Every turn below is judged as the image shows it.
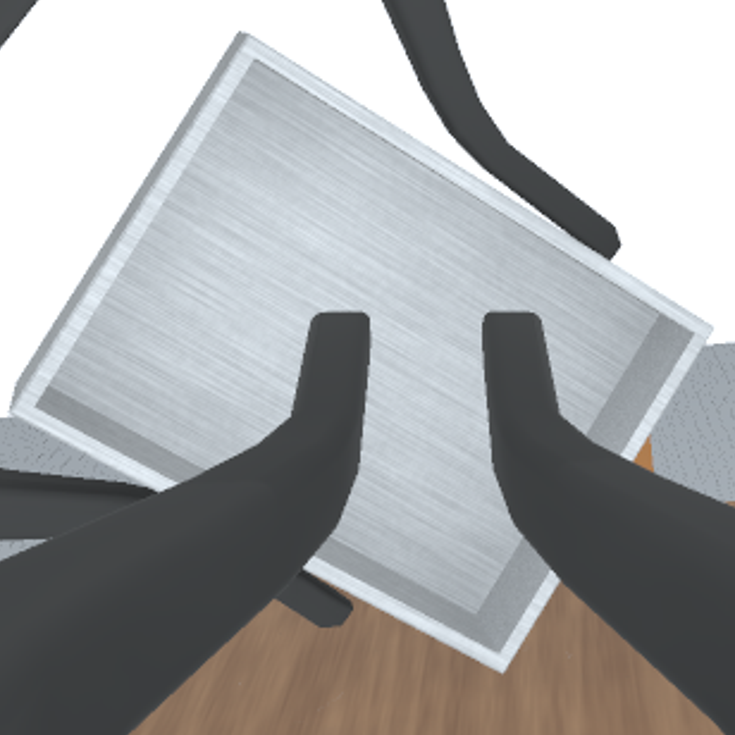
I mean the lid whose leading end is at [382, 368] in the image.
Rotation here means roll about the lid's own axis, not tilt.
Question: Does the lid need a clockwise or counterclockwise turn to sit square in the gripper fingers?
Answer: clockwise
